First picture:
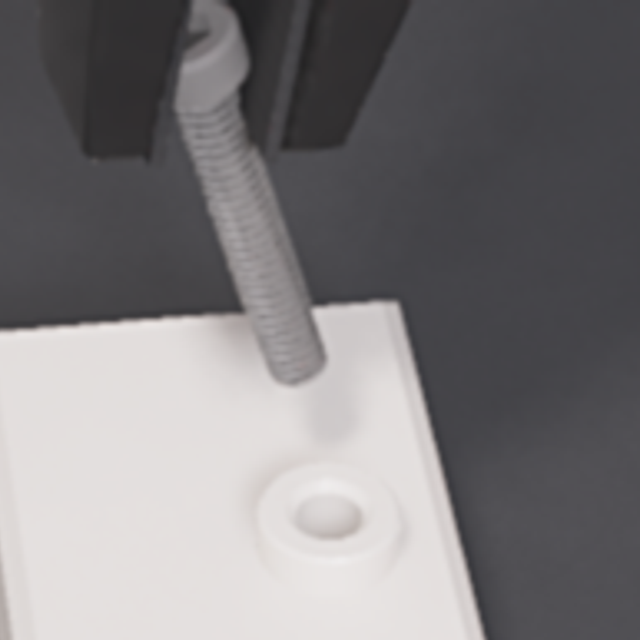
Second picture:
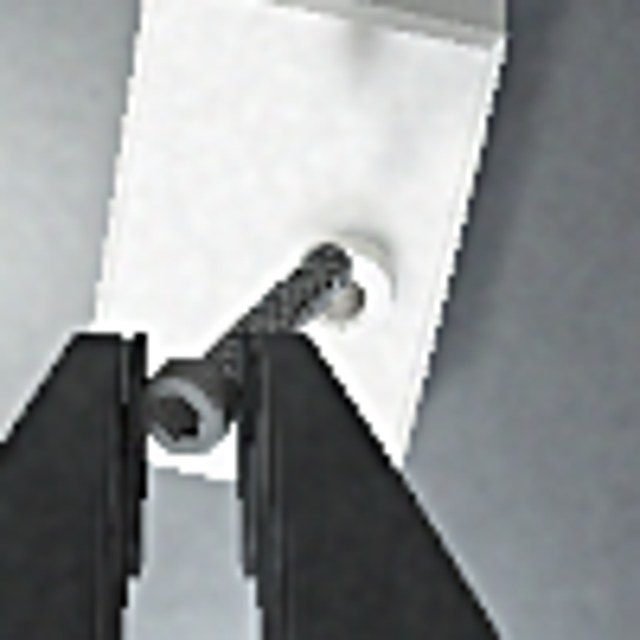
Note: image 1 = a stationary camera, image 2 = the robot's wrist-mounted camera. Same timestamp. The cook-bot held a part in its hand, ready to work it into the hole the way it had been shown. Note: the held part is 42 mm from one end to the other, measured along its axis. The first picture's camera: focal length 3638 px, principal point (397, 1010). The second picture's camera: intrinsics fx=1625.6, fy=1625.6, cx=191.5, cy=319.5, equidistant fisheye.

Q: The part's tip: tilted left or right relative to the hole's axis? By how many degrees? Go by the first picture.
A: right, 15 deg
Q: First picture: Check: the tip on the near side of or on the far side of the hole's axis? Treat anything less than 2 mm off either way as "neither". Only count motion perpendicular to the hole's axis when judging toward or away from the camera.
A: far side
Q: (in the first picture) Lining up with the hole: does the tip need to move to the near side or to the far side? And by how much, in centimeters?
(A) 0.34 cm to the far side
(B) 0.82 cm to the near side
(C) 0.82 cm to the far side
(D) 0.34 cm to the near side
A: B
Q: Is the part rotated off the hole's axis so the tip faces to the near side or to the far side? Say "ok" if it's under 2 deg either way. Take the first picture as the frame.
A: far side
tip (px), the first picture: (298, 365)
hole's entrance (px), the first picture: (329, 510)
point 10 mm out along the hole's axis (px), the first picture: (332, 431)
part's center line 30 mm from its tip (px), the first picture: (217, 132)
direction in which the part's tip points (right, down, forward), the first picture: [0.21, 0.54, 0.82]
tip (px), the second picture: (331, 266)
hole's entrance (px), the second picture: (339, 300)
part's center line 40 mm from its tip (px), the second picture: (184, 409)
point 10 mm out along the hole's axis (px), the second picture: (333, 334)
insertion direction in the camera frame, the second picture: [0.16, -0.41, 0.90]
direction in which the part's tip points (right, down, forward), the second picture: [0.42, -0.37, 0.83]
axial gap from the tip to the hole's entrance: 1.06 cm
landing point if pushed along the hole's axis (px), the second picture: (338, 233)
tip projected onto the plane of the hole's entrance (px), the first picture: (296, 449)
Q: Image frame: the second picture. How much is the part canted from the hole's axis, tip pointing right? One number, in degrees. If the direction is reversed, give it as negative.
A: +15
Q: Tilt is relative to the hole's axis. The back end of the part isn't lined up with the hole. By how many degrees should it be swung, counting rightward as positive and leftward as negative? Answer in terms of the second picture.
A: +15°
